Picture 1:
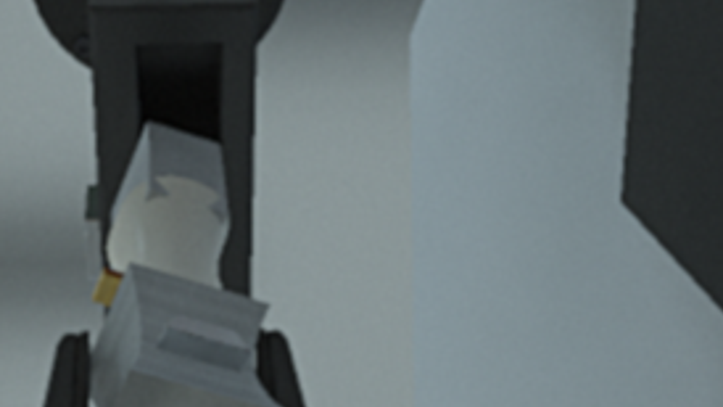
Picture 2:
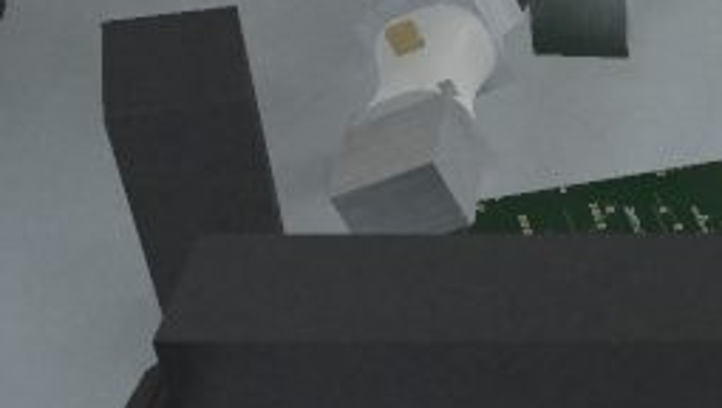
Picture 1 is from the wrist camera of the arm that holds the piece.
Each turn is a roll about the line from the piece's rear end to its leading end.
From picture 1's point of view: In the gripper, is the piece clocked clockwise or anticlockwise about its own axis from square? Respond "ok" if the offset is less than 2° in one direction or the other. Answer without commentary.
Clockwise
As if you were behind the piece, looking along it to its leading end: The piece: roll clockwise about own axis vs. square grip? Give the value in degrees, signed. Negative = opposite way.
21
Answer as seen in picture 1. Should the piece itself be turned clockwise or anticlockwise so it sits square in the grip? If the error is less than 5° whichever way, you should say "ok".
Anticlockwise
